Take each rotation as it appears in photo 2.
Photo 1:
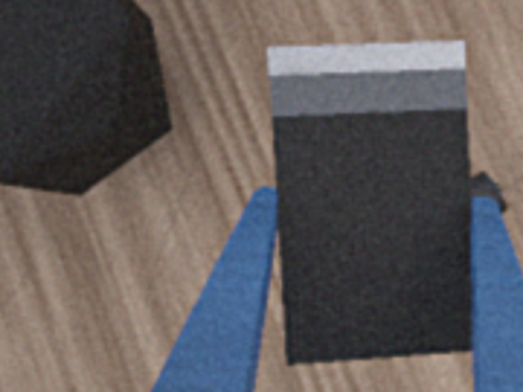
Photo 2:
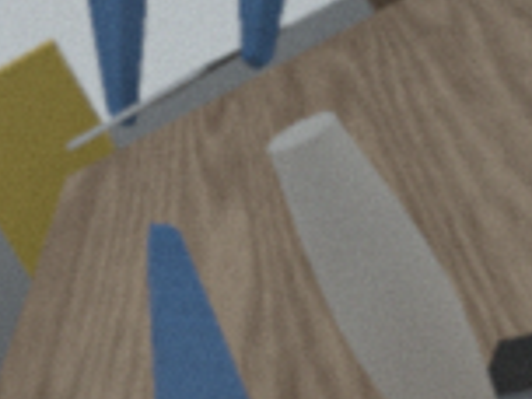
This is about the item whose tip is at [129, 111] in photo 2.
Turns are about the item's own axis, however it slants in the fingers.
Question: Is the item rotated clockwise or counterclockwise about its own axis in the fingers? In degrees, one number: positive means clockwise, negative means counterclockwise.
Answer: -5
